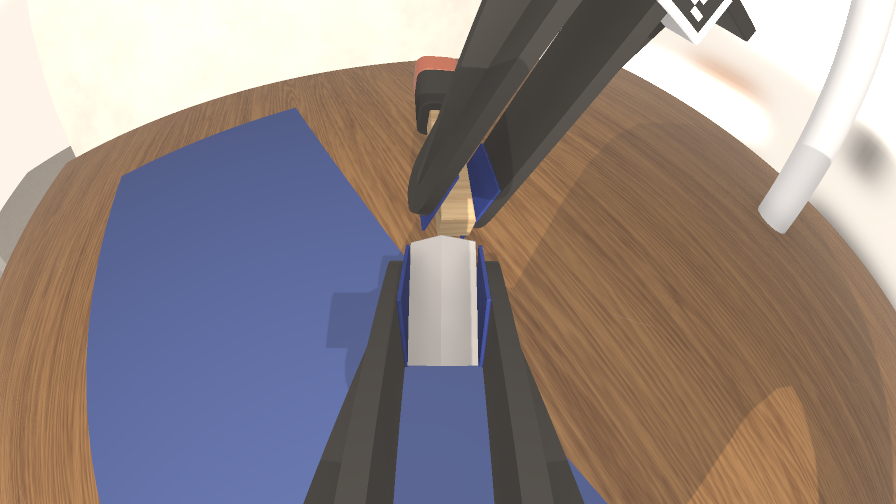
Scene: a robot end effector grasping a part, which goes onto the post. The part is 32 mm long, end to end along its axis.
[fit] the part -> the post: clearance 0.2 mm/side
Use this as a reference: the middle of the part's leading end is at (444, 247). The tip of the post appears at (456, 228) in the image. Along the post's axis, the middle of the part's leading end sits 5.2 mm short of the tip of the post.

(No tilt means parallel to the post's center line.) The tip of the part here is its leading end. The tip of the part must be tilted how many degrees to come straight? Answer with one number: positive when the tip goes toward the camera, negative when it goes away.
-4°
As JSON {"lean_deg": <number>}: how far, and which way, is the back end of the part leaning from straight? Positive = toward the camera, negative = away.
{"lean_deg": -4}
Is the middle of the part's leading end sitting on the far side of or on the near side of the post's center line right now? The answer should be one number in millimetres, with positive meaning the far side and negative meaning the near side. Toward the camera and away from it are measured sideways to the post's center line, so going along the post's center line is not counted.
0.7
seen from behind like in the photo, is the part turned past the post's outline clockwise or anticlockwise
clockwise
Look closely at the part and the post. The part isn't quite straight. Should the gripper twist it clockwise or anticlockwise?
anticlockwise
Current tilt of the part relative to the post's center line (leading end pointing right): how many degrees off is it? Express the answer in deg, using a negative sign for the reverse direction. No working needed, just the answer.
6
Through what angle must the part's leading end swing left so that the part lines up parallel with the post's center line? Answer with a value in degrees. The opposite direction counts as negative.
6
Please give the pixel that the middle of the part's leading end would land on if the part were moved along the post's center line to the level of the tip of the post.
(442, 230)
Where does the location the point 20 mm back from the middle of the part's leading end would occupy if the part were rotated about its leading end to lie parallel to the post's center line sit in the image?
(451, 319)
